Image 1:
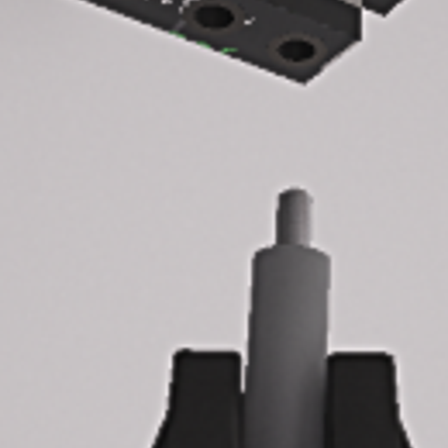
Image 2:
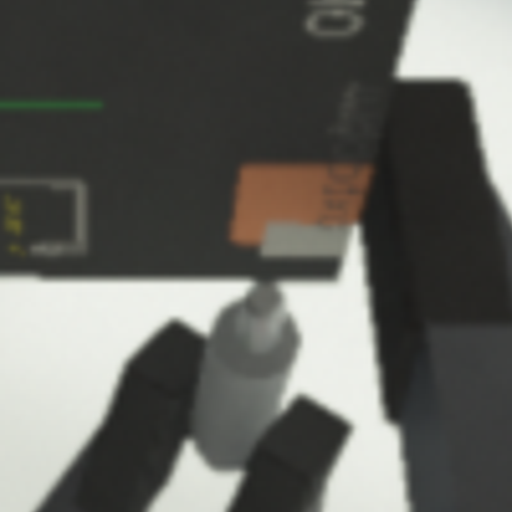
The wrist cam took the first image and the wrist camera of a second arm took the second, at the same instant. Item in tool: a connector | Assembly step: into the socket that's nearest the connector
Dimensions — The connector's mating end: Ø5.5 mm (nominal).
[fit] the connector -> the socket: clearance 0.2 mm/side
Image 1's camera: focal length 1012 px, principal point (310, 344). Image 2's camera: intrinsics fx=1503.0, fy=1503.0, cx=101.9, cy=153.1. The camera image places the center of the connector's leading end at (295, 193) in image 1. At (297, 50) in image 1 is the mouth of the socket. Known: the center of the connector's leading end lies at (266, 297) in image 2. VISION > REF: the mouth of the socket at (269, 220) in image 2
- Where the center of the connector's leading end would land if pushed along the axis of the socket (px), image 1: (297, 62)
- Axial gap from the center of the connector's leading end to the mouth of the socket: 0.0231 m
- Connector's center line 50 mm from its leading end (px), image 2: (224, 449)
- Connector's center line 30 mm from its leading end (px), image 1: (285, 381)
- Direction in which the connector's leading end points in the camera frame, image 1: [0.04, -0.95, 0.30]
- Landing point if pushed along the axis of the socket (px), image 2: (286, 199)
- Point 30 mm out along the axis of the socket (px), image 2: (247, 342)
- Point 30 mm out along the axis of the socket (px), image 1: (294, 226)
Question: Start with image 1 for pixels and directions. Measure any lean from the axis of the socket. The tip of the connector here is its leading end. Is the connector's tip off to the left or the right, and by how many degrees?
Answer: The right, 2.0°
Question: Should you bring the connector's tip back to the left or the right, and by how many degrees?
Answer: The left, 2.0°
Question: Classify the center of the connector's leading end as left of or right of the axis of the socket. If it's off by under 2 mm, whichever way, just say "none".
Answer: none
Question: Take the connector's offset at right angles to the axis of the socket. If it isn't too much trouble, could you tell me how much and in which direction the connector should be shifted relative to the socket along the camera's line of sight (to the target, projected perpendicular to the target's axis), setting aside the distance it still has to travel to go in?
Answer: 3.4 mm toward the camera
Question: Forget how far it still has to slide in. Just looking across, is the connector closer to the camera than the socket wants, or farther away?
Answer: farther away
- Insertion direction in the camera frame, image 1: [0.01, -0.96, 0.29]
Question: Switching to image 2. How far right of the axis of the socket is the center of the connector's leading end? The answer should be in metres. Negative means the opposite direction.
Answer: +0.0013
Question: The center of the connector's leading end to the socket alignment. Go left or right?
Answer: Left
